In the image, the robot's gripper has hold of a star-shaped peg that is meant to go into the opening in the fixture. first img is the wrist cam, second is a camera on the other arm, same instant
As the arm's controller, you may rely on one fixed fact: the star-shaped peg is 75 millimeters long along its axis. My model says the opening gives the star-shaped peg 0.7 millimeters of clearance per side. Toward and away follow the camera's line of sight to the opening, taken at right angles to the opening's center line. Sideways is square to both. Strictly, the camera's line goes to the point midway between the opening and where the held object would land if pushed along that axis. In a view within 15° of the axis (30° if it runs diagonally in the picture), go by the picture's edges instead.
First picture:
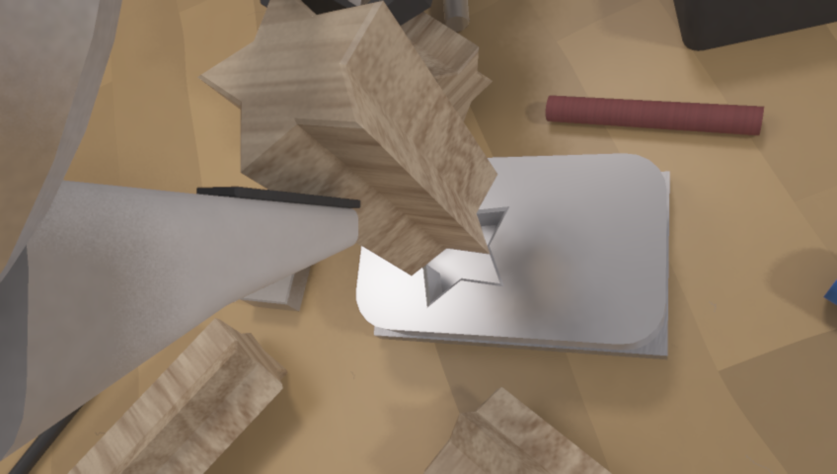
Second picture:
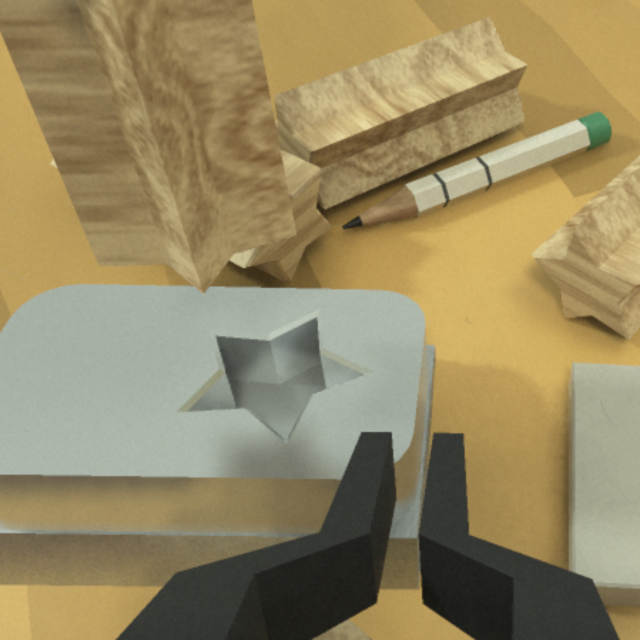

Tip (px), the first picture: (440,213)
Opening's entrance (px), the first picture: (452,245)
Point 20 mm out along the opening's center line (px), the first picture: (431,228)
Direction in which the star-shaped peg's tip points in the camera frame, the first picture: [0.34, 0.27, 0.90]
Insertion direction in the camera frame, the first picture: [0.34, 0.24, 0.91]
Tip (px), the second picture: (199,234)
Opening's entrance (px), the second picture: (274,369)
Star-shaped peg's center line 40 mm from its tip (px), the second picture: (136,18)
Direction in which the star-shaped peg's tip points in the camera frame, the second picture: [-0.04, 0.71, 0.71]
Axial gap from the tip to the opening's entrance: 35 mm
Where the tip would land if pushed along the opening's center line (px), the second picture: (238,369)
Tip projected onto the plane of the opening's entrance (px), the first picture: (476,245)
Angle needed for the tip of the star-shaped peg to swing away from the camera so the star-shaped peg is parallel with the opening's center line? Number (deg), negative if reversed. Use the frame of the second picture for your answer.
-1
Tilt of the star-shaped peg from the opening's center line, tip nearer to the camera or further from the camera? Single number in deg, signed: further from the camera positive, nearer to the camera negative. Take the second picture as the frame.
1
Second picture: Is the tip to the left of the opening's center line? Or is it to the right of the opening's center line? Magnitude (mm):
Left, 7 mm
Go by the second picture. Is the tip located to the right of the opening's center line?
No
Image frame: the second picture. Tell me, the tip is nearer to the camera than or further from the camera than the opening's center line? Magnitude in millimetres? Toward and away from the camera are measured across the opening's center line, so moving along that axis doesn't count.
Further, 3 mm
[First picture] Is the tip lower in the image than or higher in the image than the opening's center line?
Lower
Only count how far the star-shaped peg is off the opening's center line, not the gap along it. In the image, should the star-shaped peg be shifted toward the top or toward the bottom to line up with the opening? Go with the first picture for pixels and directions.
Toward the top
